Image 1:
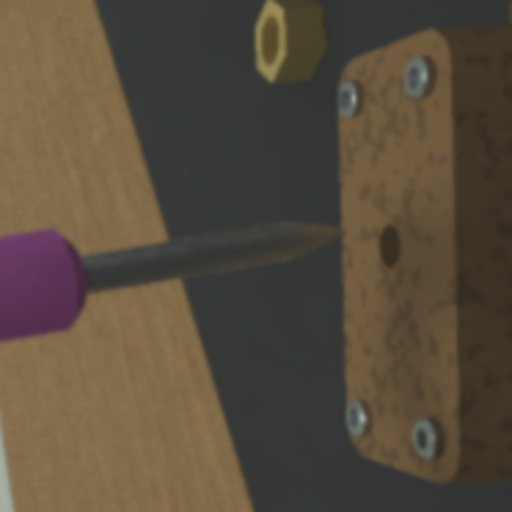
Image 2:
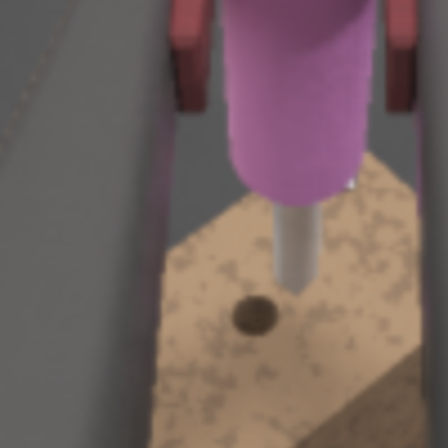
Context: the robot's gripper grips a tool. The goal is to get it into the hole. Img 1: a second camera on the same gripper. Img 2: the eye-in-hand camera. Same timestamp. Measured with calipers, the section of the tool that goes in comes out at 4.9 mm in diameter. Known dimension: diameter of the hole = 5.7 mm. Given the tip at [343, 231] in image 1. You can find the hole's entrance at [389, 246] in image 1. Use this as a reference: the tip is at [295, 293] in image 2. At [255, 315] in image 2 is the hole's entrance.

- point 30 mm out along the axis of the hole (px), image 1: [156, 259]
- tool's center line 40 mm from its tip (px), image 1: [41, 282]
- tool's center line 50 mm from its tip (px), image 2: [298, 83]
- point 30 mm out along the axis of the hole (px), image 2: [243, 160]
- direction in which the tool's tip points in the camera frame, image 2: [-0.03, 0.55, 0.83]
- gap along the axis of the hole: 8.0 mm
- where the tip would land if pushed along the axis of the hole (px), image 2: [297, 331]
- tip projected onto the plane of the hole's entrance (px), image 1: [408, 227]

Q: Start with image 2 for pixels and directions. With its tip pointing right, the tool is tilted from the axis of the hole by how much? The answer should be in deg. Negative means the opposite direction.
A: -1

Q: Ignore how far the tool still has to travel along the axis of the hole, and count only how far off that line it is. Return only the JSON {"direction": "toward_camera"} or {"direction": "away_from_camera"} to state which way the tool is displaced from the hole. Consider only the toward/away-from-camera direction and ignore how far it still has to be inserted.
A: {"direction": "toward_camera"}

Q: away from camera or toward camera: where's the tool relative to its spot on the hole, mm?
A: toward camera, 2.6 mm

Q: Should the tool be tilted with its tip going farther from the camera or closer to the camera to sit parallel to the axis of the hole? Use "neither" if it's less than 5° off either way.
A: closer

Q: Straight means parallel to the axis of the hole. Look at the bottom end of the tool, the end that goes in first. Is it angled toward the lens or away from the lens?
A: away

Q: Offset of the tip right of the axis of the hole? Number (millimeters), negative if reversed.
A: +4.8

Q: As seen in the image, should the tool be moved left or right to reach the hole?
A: Left
